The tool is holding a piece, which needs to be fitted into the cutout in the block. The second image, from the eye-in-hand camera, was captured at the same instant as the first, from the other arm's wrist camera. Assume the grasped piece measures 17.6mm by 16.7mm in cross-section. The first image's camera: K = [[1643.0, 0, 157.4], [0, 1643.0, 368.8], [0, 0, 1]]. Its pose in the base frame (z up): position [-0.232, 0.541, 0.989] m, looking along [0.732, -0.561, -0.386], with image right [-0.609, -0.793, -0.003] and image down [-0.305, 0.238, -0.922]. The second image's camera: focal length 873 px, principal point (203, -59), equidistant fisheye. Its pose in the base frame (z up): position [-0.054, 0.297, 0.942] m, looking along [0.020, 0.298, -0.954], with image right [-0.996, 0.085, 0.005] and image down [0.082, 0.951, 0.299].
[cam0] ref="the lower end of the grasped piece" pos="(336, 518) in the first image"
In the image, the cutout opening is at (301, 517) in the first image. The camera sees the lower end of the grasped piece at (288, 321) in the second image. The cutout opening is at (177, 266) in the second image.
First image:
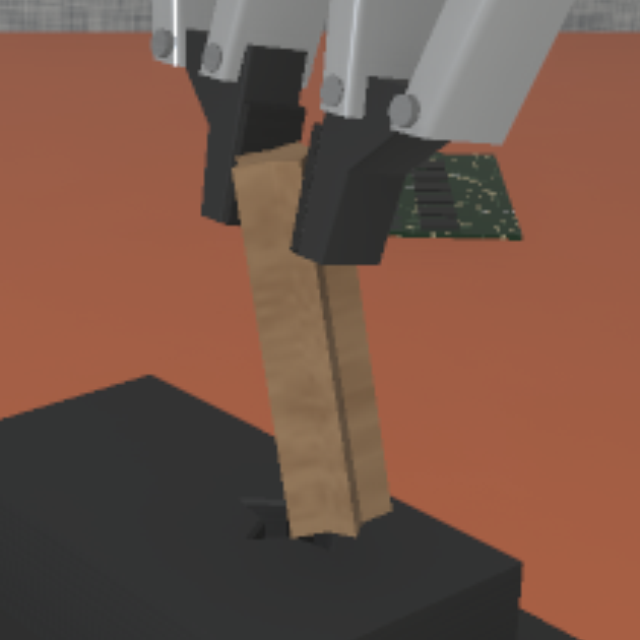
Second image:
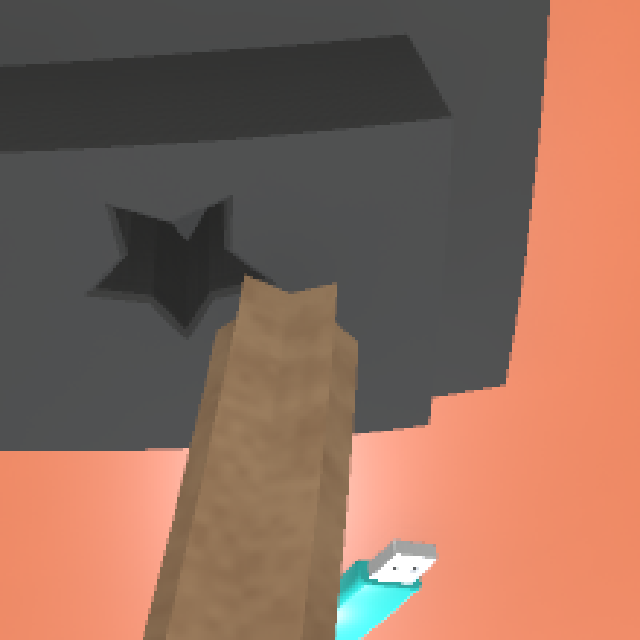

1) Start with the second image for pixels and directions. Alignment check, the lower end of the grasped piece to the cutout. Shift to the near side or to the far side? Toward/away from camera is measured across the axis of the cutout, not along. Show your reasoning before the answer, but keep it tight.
The second image: tip at (288, 321), cutout at (177, 266)
The first image: tip at (336, 518), cutout at (301, 517)
Let g be the gap along the axis, d the offset away from the second image's camera, and s the offset to the right in the second image
s ≈ 13.4 mm
In the second image it looks 6.6 mm out along the axis: 0.63 g + 0.78 d - 0.07 s = 6.6
In the first image it looks 0.0 mm out along the axis: 0.88 g - 0.31 d - 0.35 s = 0.0
Solving: g = 6.8 mm, d = 4.2 mm
Answer: Near side
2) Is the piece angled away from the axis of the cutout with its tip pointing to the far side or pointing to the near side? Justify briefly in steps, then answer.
If it were straight, the piece would be seen about 43° from end-on
It's seen about 47° from end-on
Its tail end leans 47 - 43 = 4° to the far side, so its tip points to the near side
Answer: Near side
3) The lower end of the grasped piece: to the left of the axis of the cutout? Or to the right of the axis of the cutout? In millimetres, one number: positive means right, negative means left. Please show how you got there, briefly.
Tip at (288, 321), cutout at (177, 266)
Gap along the axis ≈ 6.8 mm
Pushed straight in, it lands at (284, 286)
Its miss has a component of 105.8 px right
Scale that way ≈ 7.92 px/mm
Offset = 105.8 / 7.92 = 13.4 mm
Answer: 13.4
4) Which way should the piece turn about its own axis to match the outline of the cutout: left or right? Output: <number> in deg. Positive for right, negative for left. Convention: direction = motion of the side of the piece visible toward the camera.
-4
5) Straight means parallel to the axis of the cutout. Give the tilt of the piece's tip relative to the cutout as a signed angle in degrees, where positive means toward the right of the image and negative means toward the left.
+10°
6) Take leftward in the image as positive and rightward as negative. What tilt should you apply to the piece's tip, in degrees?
10°
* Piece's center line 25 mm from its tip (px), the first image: (314, 376)
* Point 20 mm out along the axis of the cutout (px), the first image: (305, 412)
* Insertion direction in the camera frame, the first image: [0.00, 0.92, 0.39]
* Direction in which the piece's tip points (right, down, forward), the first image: [0.17, 0.94, 0.28]
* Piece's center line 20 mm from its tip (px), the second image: (269, 453)
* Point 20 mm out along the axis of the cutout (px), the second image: (173, 379)
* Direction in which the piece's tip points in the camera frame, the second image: [0.17, -0.38, 0.91]
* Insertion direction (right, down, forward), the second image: [-0.01, -0.30, 0.95]
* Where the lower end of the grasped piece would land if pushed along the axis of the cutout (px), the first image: (334, 555)
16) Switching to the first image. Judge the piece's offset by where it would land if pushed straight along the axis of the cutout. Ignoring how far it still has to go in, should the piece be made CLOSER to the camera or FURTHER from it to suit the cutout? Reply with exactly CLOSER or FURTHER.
FURTHER
